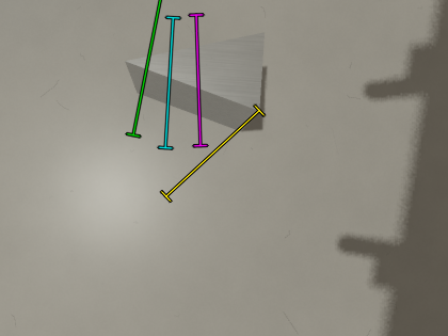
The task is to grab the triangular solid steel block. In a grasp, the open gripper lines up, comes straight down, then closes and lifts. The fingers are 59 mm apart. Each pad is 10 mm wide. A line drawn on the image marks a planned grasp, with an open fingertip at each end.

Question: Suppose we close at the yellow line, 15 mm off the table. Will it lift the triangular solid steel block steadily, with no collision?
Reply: No.
